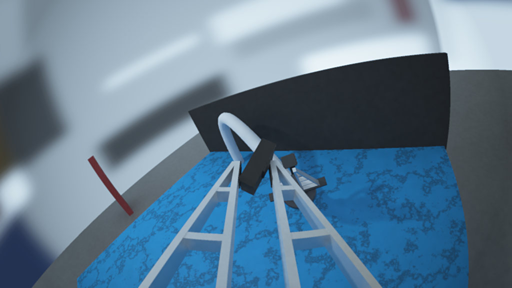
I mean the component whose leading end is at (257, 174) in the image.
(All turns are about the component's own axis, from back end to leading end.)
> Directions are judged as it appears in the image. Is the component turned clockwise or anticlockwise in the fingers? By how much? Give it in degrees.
clockwise, 28°
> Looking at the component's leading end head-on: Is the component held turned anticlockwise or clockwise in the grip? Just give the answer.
anticlockwise
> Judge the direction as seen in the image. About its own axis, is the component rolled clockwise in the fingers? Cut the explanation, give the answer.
yes
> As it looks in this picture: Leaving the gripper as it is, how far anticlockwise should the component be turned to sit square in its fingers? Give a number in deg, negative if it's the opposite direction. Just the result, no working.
28
